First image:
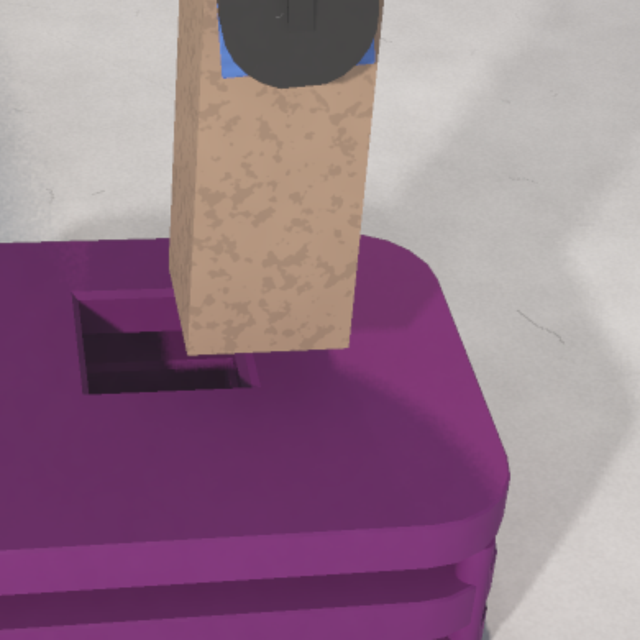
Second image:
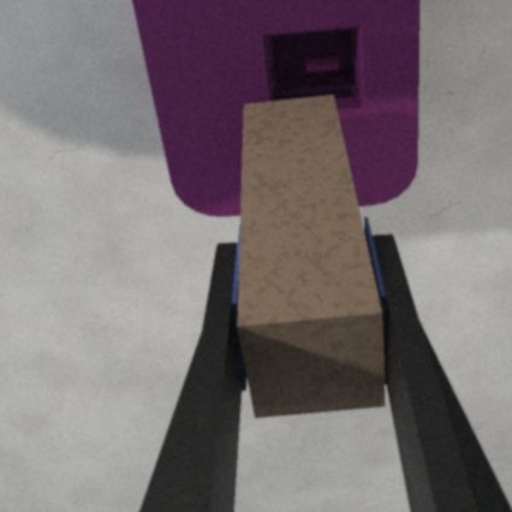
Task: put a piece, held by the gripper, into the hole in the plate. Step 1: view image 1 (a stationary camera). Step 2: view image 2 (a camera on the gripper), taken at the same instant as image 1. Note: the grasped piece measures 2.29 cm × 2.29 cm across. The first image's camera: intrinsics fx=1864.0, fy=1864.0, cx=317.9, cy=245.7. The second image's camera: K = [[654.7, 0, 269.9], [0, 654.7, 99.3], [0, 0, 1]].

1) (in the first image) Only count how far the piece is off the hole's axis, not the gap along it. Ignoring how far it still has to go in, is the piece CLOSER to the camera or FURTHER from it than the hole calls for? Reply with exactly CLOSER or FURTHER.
CLOSER

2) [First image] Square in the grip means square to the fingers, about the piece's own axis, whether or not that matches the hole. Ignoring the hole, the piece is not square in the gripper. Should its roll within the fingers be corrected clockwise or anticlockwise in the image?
Clockwise

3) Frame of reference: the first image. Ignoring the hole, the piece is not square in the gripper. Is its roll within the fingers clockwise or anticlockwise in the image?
Anticlockwise

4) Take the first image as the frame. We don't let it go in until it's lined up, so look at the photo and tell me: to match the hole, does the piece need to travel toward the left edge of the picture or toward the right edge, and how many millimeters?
Toward the left edge, 13.4 mm

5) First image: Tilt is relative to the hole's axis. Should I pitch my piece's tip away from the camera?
Yes.

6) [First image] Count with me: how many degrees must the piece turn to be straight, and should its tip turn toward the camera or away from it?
1.5 degrees, away from the camera.

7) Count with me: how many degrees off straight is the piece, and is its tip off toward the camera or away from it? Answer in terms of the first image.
1.5 degrees, toward the camera.
